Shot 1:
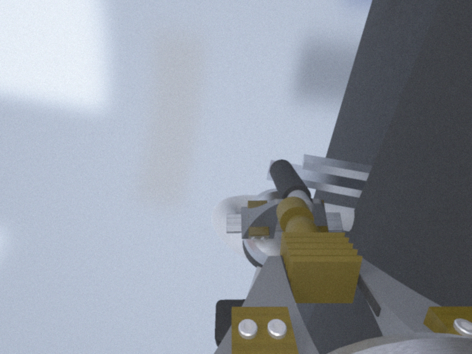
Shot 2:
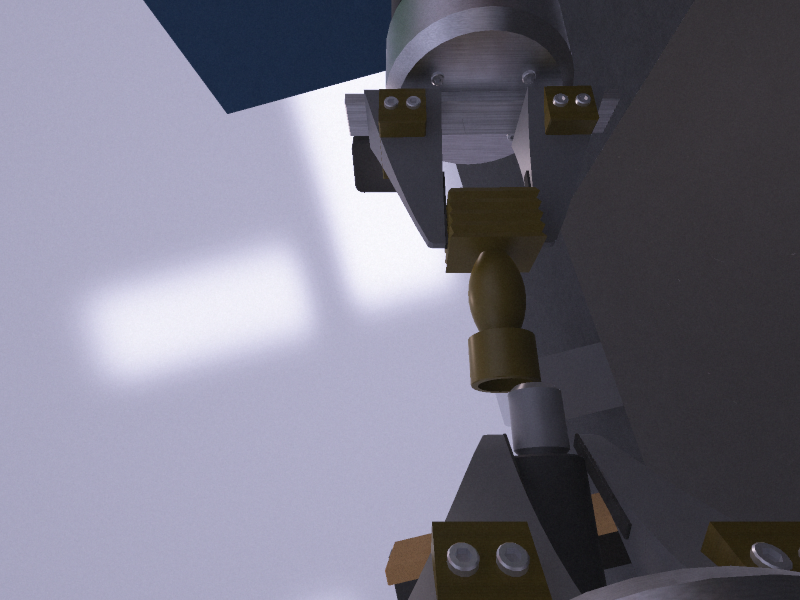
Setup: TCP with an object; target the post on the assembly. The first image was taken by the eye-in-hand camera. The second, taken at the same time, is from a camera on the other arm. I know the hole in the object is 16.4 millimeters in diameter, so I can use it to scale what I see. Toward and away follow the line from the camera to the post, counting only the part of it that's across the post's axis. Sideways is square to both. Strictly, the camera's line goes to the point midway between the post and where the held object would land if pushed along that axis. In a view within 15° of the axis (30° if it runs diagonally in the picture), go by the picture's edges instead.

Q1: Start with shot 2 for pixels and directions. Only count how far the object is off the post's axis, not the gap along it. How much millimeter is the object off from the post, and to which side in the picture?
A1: 7.8 mm to the left
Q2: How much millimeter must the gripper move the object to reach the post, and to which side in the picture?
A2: 7.8 mm to the right
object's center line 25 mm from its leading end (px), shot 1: (301, 231)
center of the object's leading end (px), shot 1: (291, 210)
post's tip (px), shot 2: (533, 386)
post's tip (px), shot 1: (303, 211)
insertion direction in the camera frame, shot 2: [0.00, 0.90, -0.44]
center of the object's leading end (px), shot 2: (505, 385)
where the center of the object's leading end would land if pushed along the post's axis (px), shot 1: (291, 210)
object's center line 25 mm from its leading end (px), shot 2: (497, 308)
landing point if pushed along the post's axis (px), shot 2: (505, 387)
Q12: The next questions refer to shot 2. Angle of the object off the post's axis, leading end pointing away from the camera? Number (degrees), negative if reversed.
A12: 1
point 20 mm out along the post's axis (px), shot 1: (312, 226)
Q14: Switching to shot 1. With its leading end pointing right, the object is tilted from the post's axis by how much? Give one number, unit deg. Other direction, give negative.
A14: 0
